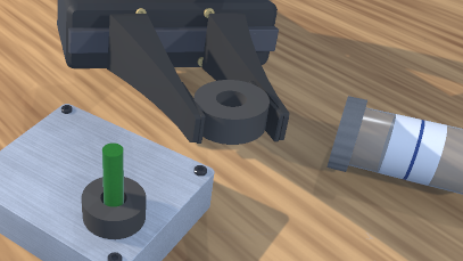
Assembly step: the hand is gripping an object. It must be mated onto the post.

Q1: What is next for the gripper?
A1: Swing the object's tail end 3° towards the camera, pivoting on its bottom. Move the object 42.9 mm left and 9.1 mm towards the camera. Then guide it straight on.
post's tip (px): (112, 149)
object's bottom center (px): (228, 123)
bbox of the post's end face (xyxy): [102, 142, 123, 156]
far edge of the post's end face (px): (114, 143)
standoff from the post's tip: 8.5 mm
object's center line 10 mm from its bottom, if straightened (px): (231, 102)
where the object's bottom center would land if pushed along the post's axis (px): (226, 141)
